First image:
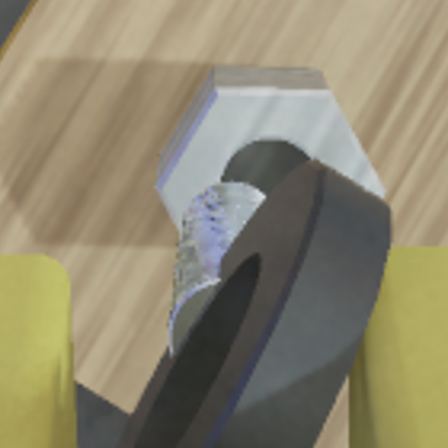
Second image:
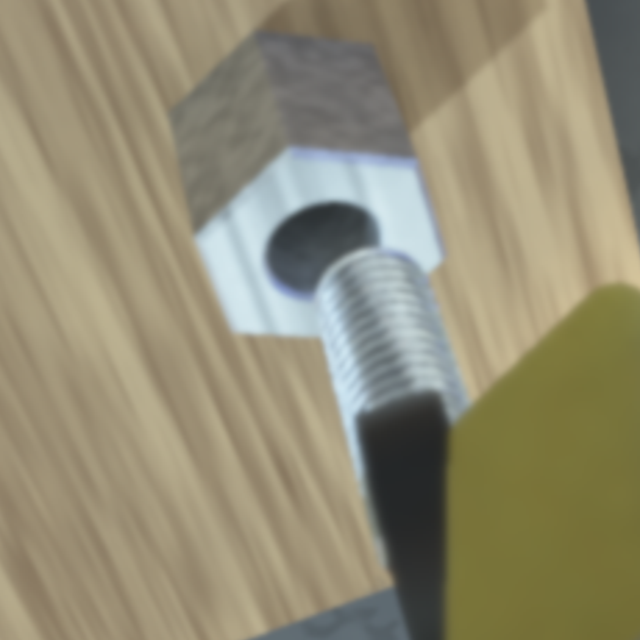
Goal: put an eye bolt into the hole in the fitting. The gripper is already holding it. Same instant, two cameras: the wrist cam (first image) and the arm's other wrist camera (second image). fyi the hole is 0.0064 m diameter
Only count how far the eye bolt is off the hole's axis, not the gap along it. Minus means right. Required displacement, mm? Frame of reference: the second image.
2 mm

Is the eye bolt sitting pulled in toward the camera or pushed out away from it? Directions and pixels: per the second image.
Pulled in toward the camera, 2 mm.

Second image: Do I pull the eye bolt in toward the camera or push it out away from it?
Push it out away from the camera, 2 mm.

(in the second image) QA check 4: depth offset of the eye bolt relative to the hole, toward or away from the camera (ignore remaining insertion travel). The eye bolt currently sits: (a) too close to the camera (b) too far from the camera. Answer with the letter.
a

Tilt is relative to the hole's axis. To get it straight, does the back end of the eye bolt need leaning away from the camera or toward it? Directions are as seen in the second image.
Away from the camera

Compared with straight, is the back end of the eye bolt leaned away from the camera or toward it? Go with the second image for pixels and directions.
Toward the camera

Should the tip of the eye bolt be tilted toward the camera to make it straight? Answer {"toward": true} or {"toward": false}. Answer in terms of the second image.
{"toward": true}
